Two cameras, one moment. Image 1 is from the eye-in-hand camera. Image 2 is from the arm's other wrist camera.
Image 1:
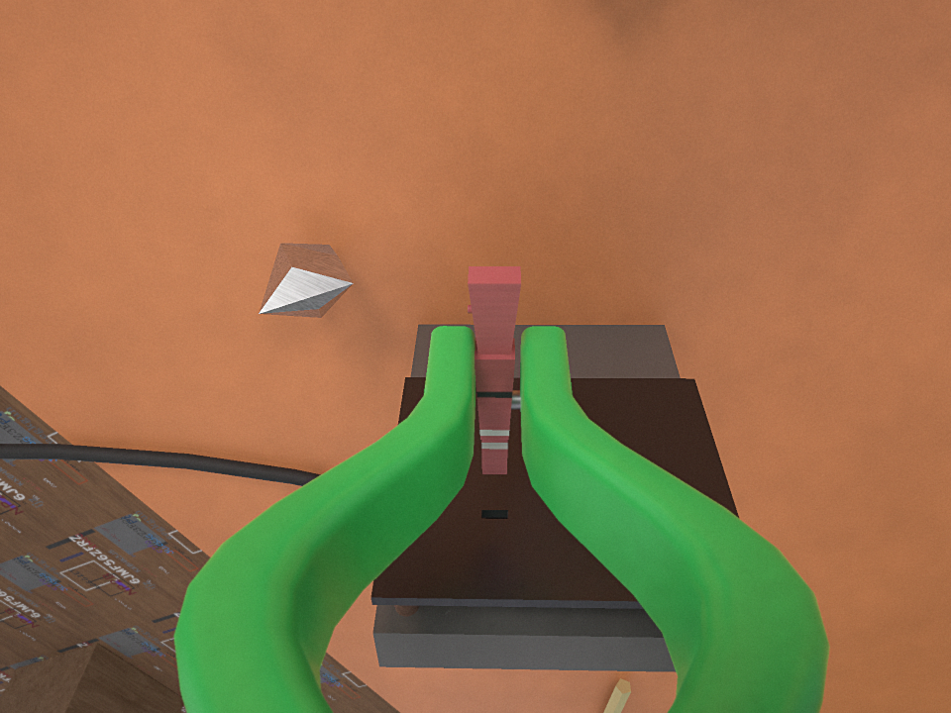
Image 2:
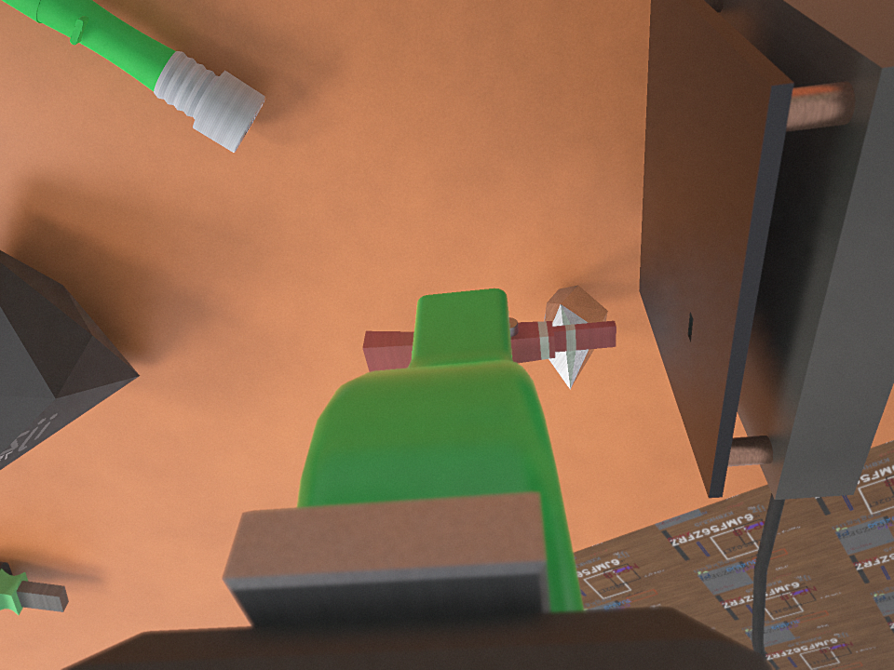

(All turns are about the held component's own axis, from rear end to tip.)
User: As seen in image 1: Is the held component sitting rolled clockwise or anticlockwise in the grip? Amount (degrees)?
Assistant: 0 degrees
